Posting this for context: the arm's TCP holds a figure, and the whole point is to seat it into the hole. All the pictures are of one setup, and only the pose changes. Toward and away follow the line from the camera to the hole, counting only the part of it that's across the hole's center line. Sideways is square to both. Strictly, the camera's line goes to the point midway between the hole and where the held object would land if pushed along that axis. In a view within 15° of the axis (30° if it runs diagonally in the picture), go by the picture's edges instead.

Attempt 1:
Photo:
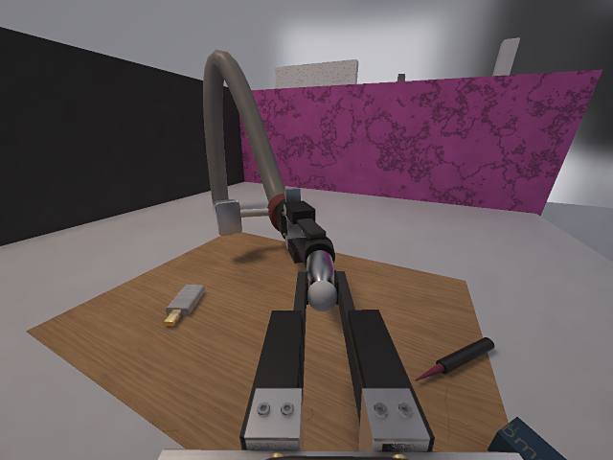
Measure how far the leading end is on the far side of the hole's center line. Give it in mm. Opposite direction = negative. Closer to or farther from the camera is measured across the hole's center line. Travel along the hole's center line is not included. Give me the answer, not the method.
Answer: 0
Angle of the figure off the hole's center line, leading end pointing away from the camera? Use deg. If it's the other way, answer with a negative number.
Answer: 0

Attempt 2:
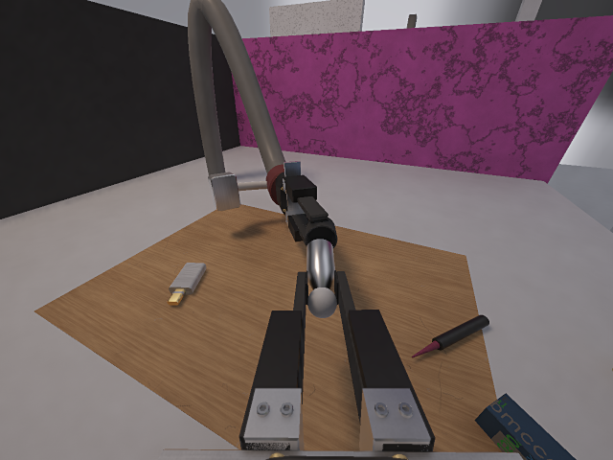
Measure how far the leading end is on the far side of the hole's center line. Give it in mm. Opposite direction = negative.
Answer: +1
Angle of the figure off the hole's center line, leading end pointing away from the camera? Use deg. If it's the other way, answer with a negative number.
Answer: -13

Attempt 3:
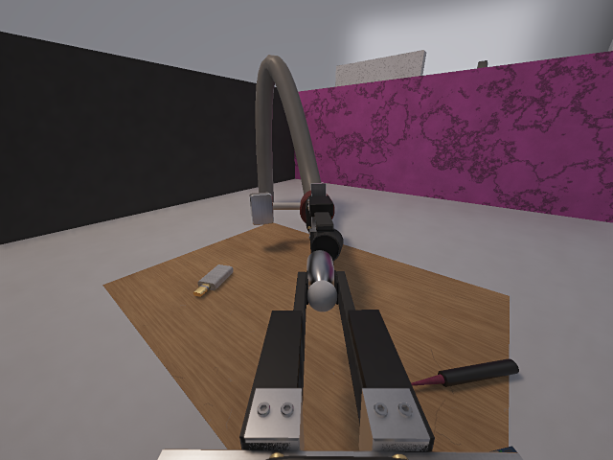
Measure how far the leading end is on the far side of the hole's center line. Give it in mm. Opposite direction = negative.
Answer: +5
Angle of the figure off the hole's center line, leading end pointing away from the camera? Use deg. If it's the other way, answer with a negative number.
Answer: +6

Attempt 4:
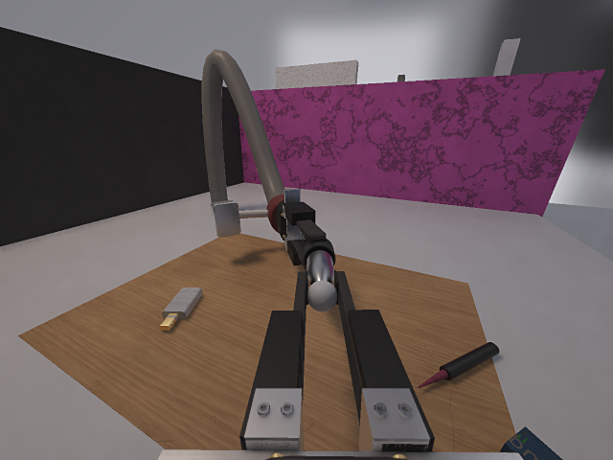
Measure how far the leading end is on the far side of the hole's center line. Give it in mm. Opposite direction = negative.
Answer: 0
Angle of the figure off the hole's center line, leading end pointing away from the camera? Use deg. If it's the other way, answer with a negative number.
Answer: 0

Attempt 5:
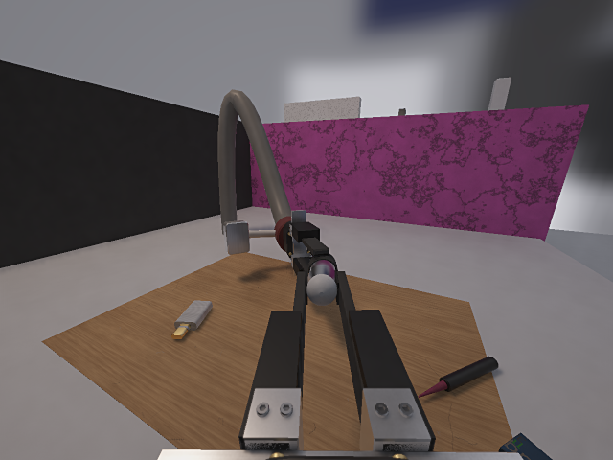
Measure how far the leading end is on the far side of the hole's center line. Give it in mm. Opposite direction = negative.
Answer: -9
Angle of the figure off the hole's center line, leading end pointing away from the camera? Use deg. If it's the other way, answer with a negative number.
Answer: +9
